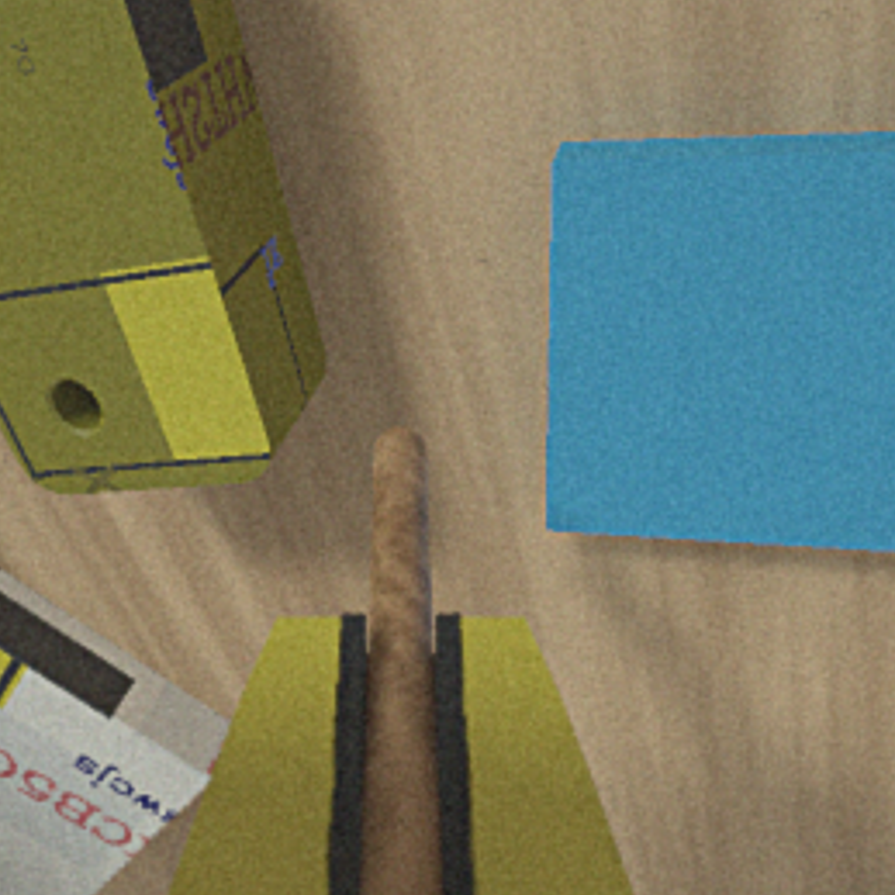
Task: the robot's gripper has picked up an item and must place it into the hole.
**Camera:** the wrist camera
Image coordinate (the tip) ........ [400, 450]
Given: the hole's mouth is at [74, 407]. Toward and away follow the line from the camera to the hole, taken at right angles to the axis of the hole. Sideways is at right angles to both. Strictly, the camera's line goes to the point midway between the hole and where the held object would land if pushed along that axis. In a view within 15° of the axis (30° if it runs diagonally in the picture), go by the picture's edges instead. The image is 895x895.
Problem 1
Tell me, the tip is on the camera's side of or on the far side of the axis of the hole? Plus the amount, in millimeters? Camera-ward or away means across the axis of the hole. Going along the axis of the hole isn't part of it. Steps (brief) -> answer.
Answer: Tip at [400, 450], hole at [74, 407]
Gap along the axis ≈ 5.0 mm
Pushed straight in, it lands at [412, 426]
Its miss has a component of 199.5 px towards the camera
Scale that way ≈ 7.64 px/mm
Offset = 199.5 / 7.64 = 26.1 mm
Final answer: 26.1 mm to the camera's side

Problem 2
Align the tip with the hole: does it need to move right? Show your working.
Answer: Tip at [400, 450], hole at [74, 407]
Gap along the axis ≈ 5.0 mm
Pushed straight in, it lands at [412, 426]
Its miss has a component of 283.2 px right
Scale that way ≈ 9.85 px/mm
Offset = 283.2 / 9.85 = 28.8 mm
Final answer: no

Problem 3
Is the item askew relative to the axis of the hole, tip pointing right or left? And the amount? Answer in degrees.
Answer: 11° left

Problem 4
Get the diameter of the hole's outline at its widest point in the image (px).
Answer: 58

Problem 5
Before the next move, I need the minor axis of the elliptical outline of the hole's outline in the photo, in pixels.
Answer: 39

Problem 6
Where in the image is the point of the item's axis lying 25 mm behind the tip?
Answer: [400, 610]

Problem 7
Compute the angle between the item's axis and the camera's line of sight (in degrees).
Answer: 30
